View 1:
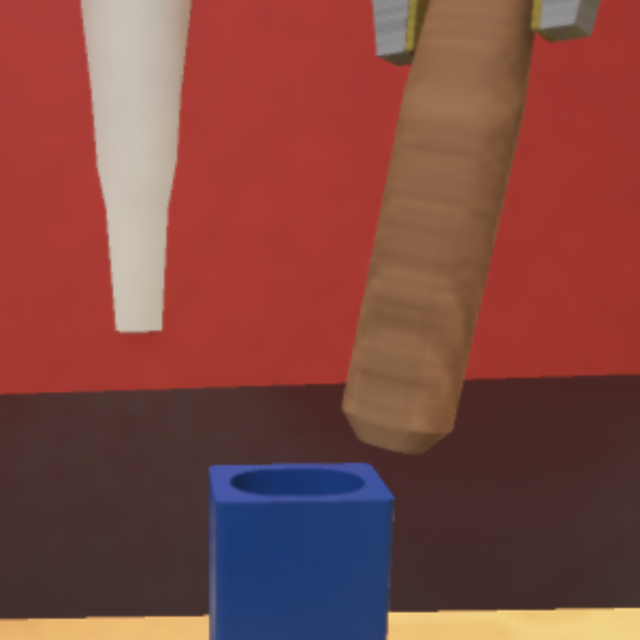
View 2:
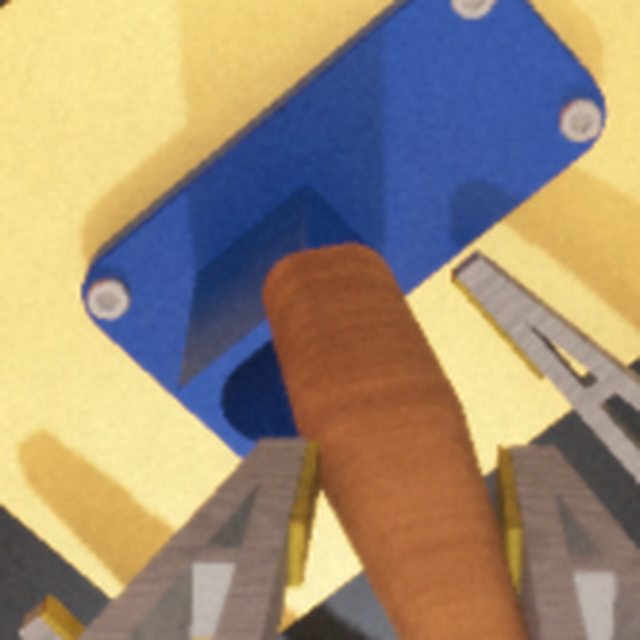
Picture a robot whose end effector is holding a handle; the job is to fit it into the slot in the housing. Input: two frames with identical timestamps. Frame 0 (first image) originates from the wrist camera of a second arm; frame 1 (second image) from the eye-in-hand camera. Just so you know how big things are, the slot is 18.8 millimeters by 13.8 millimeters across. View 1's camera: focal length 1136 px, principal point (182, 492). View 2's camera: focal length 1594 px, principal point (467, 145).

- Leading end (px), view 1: (390, 444)
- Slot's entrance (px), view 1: (297, 481)
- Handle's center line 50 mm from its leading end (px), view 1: (465, 87)
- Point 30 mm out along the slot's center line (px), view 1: (301, 262)
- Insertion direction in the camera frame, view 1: [0.01, 0.96, 0.28]
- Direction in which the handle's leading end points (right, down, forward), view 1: [-0.15, 0.95, 0.27]
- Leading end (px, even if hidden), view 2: (324, 280)
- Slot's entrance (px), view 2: (287, 388)
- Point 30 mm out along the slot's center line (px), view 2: (283, 514)
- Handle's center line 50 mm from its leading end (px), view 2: (388, 442)
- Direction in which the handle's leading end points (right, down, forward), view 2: [-0.21, -0.24, 0.95]
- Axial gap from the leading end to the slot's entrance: 3 mm
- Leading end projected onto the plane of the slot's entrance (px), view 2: (323, 271)
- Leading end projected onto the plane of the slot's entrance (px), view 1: (389, 462)
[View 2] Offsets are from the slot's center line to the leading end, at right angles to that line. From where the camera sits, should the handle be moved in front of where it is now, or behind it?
behind
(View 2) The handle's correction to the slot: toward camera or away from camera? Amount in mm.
Away from camera, 17 mm.
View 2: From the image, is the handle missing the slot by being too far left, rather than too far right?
No
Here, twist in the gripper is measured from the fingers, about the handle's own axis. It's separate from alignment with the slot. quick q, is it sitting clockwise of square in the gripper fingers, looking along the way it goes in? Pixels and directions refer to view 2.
no
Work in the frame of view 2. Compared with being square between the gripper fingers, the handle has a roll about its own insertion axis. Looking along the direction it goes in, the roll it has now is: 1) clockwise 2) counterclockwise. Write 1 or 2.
2
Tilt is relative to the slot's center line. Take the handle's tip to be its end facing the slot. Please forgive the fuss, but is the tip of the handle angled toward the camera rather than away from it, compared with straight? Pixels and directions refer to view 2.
No
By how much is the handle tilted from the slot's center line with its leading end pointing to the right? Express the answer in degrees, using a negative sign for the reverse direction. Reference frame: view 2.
-7
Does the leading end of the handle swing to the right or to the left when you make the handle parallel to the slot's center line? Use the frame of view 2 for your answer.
Right
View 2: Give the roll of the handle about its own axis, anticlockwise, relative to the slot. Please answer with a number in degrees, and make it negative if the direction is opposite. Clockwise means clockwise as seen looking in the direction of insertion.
-35
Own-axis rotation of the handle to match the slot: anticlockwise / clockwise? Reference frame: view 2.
Anticlockwise
